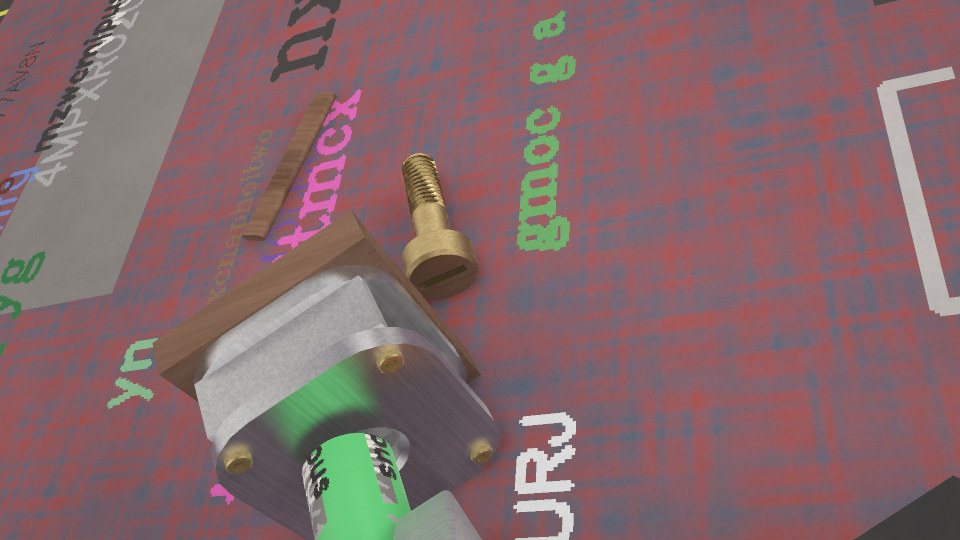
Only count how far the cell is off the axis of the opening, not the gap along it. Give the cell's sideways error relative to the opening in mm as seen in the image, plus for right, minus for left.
-2 mm
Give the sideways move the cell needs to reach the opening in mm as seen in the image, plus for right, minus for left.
+2 mm
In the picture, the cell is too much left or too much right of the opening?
Too much left
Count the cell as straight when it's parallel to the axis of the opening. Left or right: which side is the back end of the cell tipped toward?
Left
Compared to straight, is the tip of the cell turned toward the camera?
No
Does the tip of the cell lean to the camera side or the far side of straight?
It leans to the far side, by 6°.
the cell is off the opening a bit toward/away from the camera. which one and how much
toward, 5 mm
